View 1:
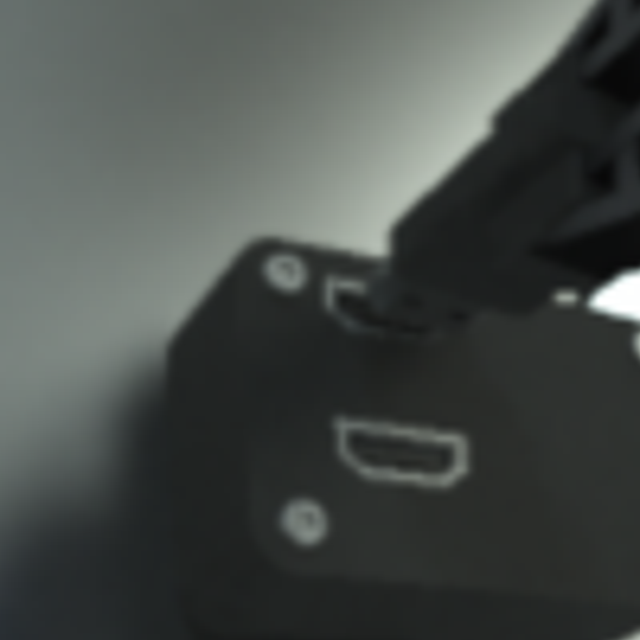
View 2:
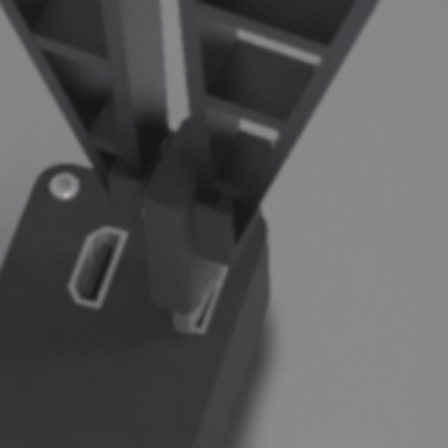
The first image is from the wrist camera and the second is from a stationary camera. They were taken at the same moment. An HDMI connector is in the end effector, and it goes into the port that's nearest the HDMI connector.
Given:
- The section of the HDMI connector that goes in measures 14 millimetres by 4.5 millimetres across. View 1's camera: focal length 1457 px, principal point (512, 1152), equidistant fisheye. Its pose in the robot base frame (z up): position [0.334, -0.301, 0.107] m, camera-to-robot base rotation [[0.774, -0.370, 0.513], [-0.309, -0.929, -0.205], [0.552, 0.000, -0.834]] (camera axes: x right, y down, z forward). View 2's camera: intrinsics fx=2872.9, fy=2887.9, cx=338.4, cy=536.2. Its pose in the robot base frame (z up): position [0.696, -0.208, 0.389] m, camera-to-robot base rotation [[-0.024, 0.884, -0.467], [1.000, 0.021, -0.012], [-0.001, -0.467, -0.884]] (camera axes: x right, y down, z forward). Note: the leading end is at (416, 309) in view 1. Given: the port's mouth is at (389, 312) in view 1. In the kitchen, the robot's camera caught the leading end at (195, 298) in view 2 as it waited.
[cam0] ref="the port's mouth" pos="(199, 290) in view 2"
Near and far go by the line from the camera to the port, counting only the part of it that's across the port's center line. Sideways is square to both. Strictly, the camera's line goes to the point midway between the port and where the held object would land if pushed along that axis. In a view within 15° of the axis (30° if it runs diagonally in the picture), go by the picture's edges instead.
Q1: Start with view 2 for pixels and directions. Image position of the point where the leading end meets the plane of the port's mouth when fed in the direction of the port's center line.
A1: (195, 303)
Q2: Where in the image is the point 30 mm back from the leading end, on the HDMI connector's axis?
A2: (186, 196)
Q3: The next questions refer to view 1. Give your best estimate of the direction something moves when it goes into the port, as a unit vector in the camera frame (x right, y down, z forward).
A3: [-0.55, 0.00, 0.83]
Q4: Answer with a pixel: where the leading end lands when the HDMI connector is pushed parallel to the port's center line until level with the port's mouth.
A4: (409, 315)
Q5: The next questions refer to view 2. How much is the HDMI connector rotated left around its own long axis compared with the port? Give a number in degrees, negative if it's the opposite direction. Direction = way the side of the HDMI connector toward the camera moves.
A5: 7
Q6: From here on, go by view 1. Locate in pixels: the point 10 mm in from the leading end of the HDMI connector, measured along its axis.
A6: (463, 268)
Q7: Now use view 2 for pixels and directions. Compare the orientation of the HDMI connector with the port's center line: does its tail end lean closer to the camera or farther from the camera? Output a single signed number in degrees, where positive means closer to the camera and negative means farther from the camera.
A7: 0
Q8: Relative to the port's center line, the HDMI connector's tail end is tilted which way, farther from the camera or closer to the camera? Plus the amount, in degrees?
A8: 0°
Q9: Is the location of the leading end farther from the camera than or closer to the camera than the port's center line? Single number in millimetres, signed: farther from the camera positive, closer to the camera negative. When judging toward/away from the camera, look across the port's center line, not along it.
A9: -2.5
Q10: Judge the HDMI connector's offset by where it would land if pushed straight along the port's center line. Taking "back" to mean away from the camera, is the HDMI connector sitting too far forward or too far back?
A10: too far forward
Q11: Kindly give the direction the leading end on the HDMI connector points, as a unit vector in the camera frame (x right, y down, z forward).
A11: [0.00, 0.47, 0.88]
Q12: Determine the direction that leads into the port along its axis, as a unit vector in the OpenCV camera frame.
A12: [0.00, 0.47, 0.88]
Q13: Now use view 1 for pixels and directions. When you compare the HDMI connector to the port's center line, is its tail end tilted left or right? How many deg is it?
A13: 0°
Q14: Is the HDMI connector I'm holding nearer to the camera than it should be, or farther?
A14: It's farther than it should be.
